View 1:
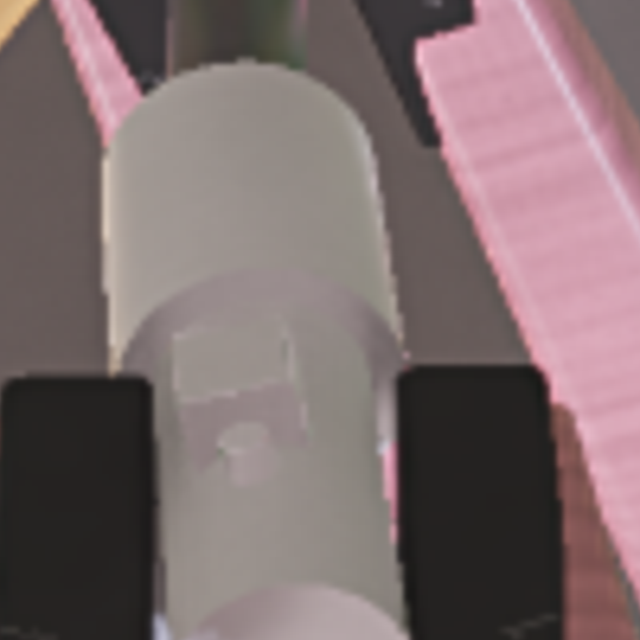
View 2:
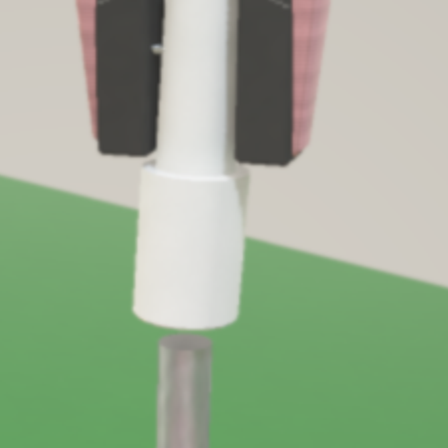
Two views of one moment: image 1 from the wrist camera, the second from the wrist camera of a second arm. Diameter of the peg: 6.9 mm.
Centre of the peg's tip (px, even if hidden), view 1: [237, 133]
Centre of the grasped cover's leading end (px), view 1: [237, 178]
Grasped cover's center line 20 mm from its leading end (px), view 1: [263, 413]
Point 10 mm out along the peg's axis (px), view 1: [238, 243]
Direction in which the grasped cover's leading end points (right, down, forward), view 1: [-0.03, -0.56, 0.82]
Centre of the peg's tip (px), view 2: [185, 341]
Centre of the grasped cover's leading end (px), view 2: [185, 314]
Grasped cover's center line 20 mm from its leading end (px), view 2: [197, 154]
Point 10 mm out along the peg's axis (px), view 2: [187, 265]
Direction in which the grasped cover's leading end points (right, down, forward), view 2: [-0.04, 0.91, 0.42]
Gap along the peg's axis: 3.8 mm
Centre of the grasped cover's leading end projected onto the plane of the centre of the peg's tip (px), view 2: [184, 342]
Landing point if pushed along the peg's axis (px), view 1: [237, 138]
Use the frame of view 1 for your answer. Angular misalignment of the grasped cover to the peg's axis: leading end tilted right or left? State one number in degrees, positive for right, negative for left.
-3
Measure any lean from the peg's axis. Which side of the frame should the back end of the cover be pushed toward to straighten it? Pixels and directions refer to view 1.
Left
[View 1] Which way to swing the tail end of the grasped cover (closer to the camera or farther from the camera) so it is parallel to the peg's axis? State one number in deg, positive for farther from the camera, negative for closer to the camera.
0
